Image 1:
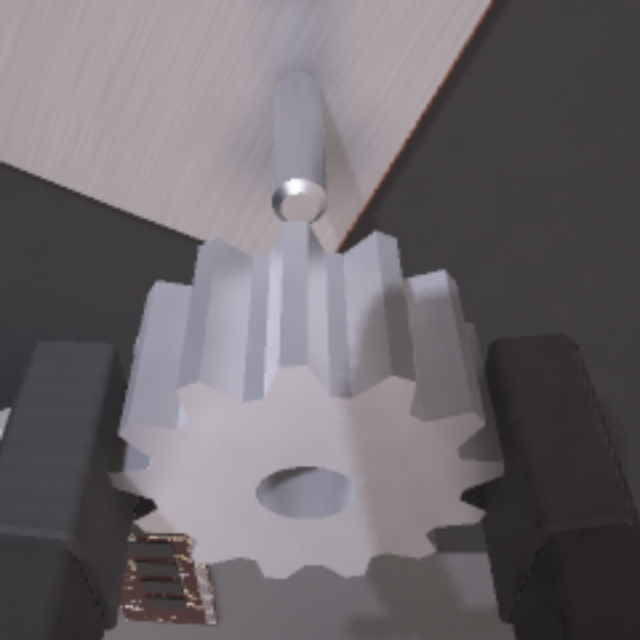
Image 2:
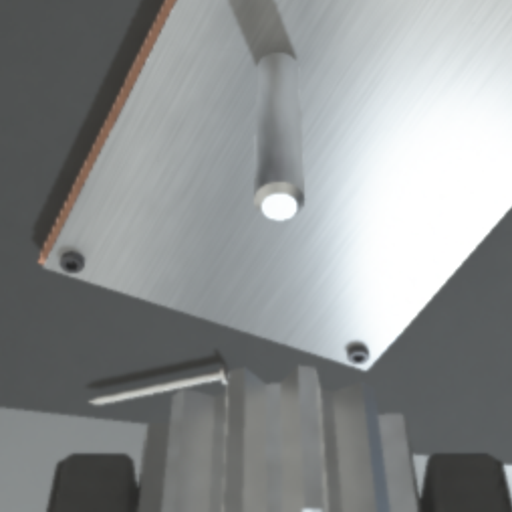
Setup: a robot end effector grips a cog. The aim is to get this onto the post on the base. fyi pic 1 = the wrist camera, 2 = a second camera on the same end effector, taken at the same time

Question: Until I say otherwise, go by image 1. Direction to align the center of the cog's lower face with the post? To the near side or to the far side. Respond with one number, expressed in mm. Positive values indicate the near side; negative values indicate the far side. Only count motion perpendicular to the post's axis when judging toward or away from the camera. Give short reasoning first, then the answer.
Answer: Image 1: leading end at (305, 353), post at (299, 208)
Image 2: leading end at (277, 453), post at (279, 206)
Let g be the gap along the axis, d the offset away from image 1's camera, and s the offset to the right in image 1
s ≈ 0.5 mm
In image 1 it looks 15.0 mm out along the axis: 0.58 g + 0.82 d = 15.0
In image 2 it looks 30.8 mm out along the axis: 0.7 g - 0.71 d - 0.01 s = 30.8
Solving: g = 36.4 mm, d = -7.5 mm
=> -7.5
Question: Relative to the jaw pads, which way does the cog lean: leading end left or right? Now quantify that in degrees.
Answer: 1 degree right
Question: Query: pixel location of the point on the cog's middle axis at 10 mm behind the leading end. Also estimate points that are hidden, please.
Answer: (306, 431)
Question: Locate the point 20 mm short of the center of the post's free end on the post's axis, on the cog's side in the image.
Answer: (300, 300)
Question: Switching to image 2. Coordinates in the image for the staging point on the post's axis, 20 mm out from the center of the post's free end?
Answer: (280, 309)
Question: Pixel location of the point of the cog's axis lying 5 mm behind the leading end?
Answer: (278, 491)
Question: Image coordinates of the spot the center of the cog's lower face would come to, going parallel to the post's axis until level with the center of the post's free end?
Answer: (276, 240)
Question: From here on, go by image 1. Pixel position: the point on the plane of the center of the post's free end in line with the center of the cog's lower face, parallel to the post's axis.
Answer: (302, 164)
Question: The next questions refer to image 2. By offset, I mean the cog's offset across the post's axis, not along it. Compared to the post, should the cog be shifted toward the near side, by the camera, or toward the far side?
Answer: Toward the near side, 7.4 mm.
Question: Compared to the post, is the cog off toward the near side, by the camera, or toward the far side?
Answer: Toward the far side, 7.4 mm.
